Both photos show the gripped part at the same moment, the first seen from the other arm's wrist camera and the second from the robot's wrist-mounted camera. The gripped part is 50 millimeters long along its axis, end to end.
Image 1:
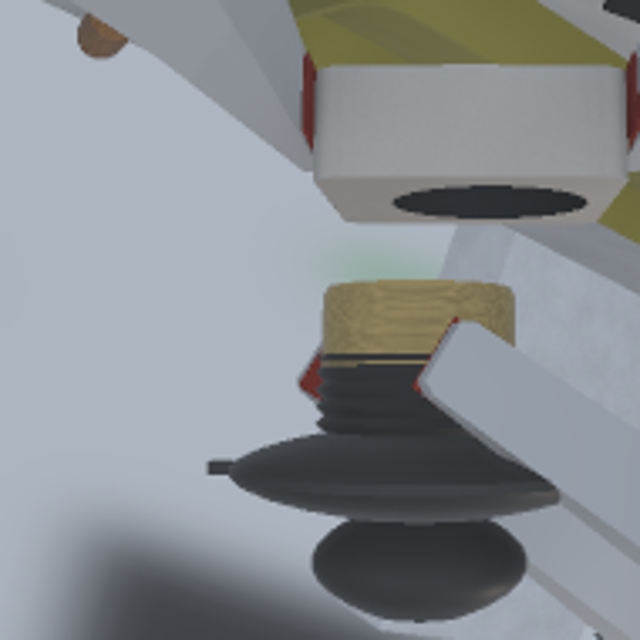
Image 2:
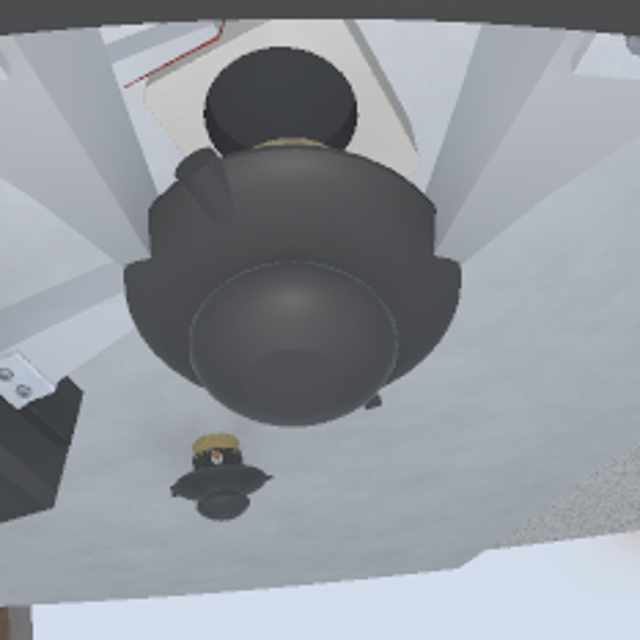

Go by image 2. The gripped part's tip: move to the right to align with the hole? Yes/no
No
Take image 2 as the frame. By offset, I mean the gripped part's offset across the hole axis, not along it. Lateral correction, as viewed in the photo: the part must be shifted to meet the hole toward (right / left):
Left
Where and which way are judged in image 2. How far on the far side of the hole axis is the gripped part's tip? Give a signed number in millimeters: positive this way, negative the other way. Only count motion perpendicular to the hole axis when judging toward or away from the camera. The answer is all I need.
+11.3
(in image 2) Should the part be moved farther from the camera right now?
No
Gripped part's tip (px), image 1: (419, 288)
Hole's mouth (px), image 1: (490, 203)
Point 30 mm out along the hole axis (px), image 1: (490, 395)
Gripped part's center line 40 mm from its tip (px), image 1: (419, 549)
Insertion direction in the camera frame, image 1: [0.00, -1.00, 0.07]
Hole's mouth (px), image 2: (280, 115)
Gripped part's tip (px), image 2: (292, 199)
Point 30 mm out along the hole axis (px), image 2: (279, 199)
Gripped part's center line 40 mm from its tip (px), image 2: (293, 341)
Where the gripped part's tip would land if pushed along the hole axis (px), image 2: (291, 162)
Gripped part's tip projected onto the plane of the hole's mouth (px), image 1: (419, 200)
